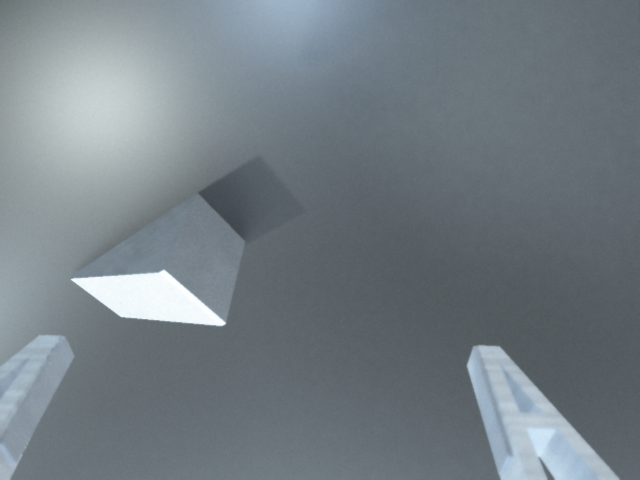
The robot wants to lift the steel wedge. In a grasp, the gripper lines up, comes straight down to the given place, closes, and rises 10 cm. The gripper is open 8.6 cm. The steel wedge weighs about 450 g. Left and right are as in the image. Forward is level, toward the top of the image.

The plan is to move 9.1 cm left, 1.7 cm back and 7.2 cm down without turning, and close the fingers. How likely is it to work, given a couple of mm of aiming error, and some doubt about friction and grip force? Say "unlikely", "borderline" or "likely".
unlikely
